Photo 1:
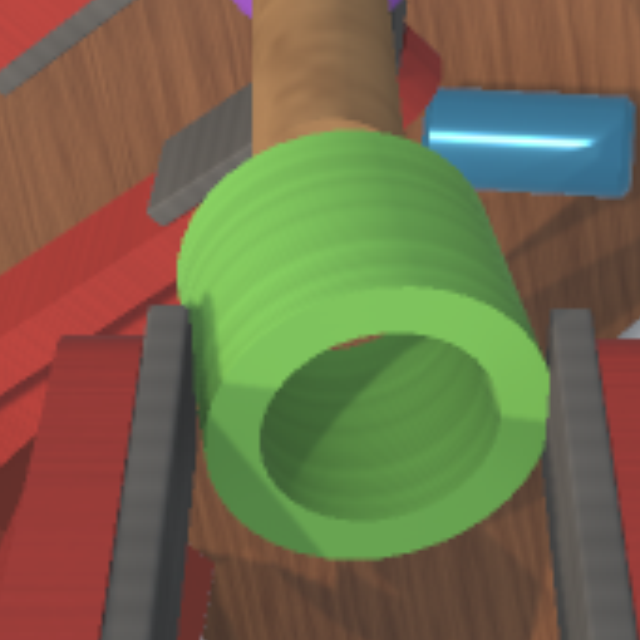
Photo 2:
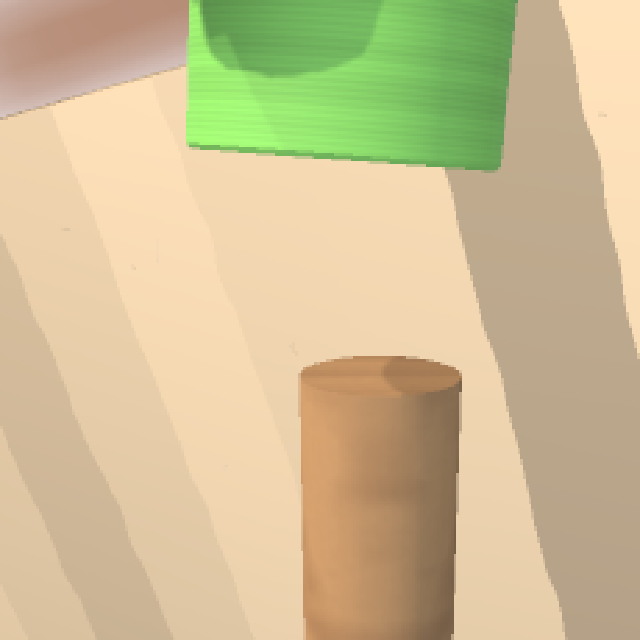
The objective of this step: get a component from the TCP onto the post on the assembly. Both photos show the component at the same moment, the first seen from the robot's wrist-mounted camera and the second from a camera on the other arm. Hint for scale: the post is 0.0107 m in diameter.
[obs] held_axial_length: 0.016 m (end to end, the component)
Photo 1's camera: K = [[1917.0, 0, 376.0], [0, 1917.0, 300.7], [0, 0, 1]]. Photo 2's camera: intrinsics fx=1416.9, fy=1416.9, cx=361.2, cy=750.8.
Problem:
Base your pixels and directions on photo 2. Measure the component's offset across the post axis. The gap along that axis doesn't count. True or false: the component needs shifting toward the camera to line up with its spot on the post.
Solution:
True
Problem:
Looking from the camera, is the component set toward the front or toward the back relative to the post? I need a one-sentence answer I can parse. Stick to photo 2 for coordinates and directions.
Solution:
It is set toward the back.
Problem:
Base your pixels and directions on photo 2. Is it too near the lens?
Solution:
No
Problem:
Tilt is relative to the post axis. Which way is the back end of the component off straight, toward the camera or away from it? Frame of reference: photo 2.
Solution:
Away from the camera, by 6°.
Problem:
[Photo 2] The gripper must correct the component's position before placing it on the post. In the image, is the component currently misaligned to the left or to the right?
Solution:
To the left
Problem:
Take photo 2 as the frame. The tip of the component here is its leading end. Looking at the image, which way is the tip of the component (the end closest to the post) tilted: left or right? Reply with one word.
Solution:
left
